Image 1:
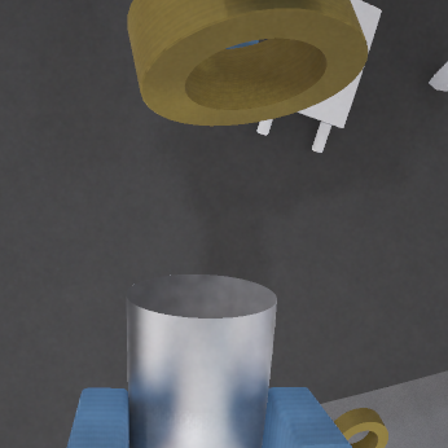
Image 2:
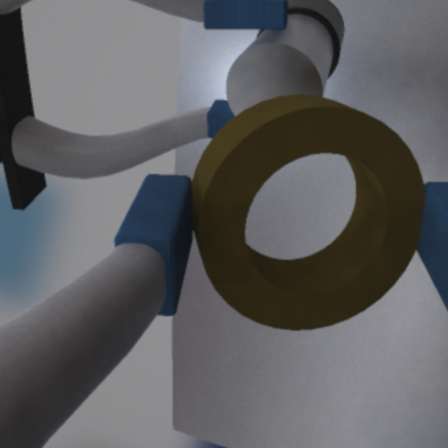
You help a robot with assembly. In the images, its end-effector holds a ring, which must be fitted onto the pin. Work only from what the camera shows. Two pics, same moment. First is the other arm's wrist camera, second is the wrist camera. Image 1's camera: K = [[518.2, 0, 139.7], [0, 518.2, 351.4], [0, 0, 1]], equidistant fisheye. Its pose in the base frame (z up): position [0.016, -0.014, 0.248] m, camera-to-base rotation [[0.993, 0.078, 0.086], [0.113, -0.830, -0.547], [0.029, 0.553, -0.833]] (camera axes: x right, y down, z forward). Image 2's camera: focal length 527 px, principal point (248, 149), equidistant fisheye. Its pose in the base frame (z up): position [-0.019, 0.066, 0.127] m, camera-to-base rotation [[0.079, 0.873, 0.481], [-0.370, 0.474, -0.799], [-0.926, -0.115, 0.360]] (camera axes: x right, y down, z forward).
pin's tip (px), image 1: (201, 293)
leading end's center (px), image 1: (256, 77)
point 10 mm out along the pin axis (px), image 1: (203, 234)
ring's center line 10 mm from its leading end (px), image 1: (243, 33)
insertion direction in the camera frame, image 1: [0.01, 0.92, 0.39]
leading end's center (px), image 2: (295, 199)
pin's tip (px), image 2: (273, 91)
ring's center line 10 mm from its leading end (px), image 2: (310, 217)
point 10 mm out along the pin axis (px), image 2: (267, 102)
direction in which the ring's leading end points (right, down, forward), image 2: [-0.20, -0.23, 0.95]
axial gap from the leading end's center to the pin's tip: 0.0373 m
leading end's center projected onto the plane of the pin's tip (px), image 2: (312, 132)
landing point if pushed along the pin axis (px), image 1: (250, 277)
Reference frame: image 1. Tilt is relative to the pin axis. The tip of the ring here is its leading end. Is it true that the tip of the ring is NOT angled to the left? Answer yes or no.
yes
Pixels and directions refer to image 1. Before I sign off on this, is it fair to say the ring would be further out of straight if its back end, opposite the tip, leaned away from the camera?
Yes
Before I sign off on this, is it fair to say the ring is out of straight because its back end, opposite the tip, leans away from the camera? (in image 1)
Yes
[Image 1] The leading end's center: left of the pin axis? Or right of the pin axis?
right
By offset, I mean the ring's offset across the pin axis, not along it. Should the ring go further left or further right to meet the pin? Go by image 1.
left
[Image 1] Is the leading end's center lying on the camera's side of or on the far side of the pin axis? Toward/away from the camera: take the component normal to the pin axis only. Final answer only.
far side
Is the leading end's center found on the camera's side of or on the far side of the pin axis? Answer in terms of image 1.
far side
